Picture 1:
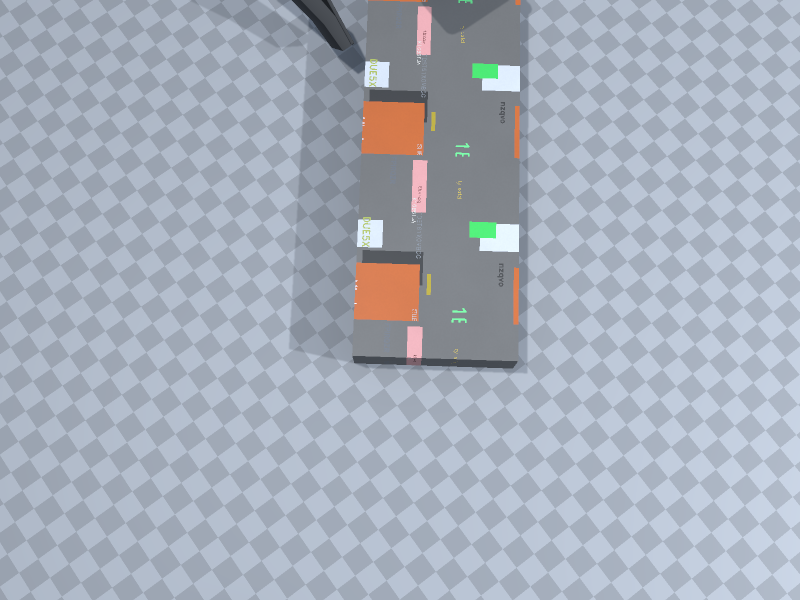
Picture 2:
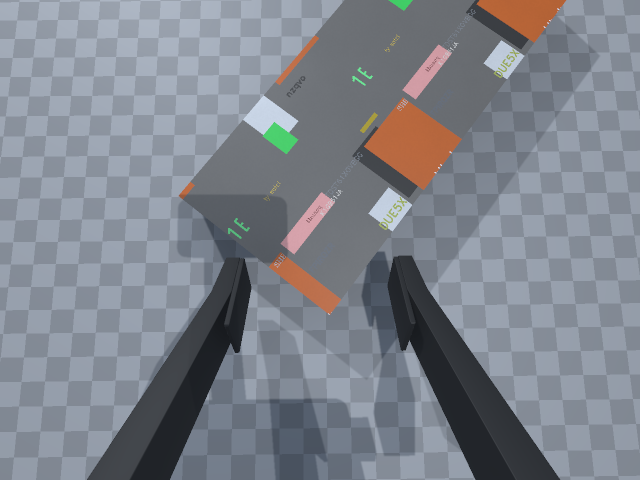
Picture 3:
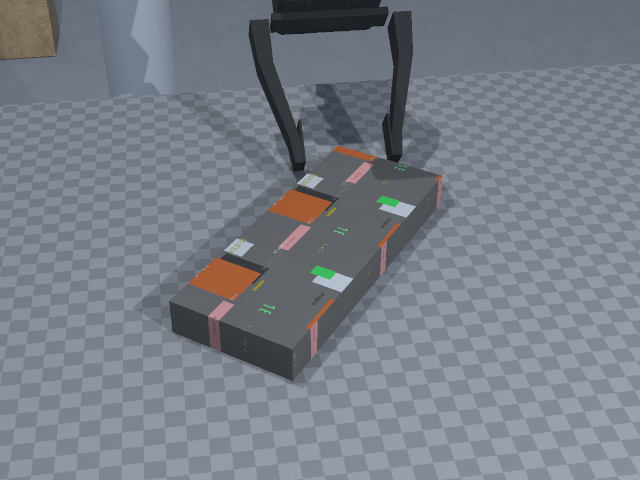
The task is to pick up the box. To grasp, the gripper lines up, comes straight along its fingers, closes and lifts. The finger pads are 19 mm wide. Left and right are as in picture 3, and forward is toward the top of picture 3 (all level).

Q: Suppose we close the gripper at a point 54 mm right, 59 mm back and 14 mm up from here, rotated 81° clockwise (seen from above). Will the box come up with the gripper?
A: No.
